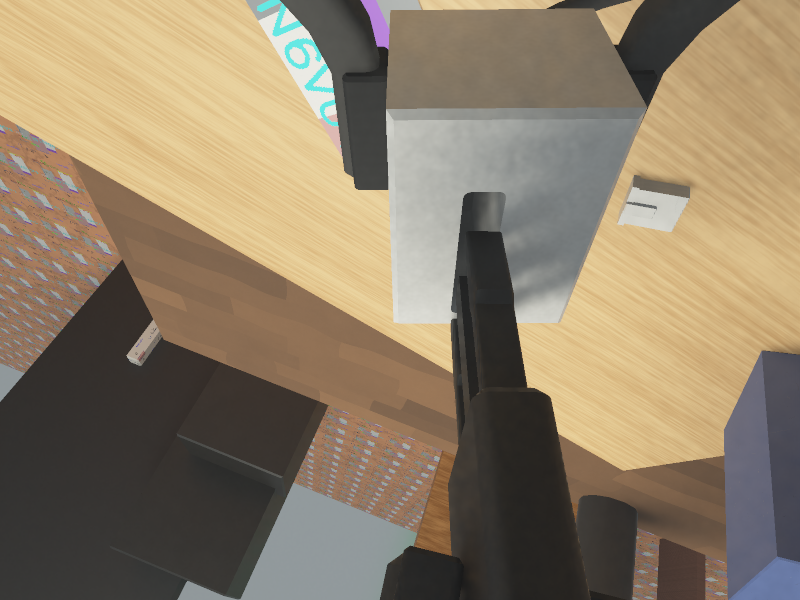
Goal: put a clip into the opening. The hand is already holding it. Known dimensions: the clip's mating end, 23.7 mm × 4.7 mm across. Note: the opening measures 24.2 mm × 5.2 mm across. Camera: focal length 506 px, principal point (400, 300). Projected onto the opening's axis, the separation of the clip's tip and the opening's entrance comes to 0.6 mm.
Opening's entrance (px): (475, 260)
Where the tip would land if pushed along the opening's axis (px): (472, 281)

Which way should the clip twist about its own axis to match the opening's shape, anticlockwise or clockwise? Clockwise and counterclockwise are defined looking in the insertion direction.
Anticlockwise

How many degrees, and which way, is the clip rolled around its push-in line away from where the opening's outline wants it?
1.7° clockwise.

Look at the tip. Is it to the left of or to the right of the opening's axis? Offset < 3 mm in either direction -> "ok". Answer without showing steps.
ok

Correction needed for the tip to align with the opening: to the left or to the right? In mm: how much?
0.6 mm right
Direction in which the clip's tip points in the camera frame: [0.01, -0.78, 0.62]
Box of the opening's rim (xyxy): [450, 191, 507, 312]

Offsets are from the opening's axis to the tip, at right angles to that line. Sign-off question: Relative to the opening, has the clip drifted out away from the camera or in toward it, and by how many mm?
Out away from the camera, 4.4 mm

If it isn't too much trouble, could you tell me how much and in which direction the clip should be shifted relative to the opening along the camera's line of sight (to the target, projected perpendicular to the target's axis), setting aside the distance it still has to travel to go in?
4.4 mm toward the camera
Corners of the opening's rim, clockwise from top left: (463, 192), (507, 191), (483, 312), (450, 312)
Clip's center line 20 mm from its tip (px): (486, 411)
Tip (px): (473, 284)
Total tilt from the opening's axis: 0.2°
